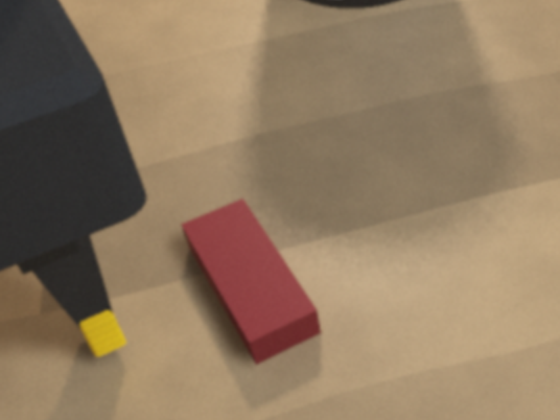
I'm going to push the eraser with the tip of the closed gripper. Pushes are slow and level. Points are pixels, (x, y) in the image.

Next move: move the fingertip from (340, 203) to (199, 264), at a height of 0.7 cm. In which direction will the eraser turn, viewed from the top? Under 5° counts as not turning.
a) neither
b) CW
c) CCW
c

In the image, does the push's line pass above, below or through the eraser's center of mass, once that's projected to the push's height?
Above it
